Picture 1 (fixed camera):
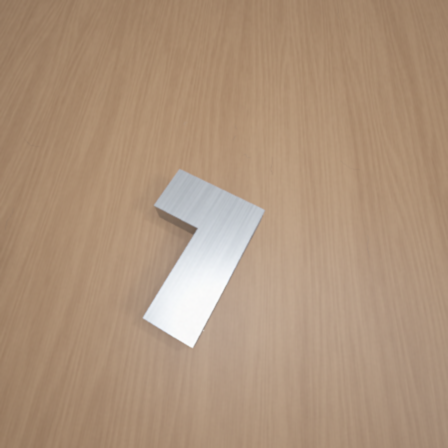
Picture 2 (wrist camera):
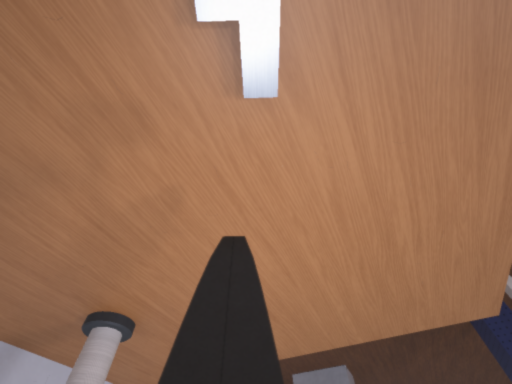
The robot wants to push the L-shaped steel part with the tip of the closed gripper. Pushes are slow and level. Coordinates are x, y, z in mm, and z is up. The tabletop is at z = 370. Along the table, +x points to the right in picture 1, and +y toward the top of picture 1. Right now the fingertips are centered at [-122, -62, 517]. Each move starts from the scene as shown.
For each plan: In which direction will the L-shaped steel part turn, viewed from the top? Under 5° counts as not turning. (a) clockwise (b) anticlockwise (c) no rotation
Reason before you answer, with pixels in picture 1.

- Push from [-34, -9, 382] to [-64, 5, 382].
Center of mass: [203, 246]
Path: [269, 275] to [216, 251]
The line of the push goes through the center of mass.
That leaves almost no lever to turn it.
Answer: c

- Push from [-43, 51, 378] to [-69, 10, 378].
Center of mass: [203, 246]
Path: [249, 184] to [208, 244]
Looking along the push, its line passes 1 mm left of the center of mass.
That leaves almost no lever to turn it.
Answer: c

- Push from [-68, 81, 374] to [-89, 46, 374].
Center of mass: [203, 246]
Path: [212, 150] to [179, 193]
Looking along the push, its line passes 35 mm right of the center of mass.
Pushing on the right turns it counterclockwise.
Answer: b

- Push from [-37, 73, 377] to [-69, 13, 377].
Center of mass: [203, 246]
Path: [256, 158] to [207, 240]
The line of the push goes through the center of mass.
That leaves almost no lever to turn it.
Answer: c

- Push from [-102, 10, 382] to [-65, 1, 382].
Center of mass: [203, 246]
Path: [151, 241] to [214, 257]
Looking along the push, its line passes 5 mm right of the center of mass.
Pushing on the right turns it counterclockwise.
Answer: b
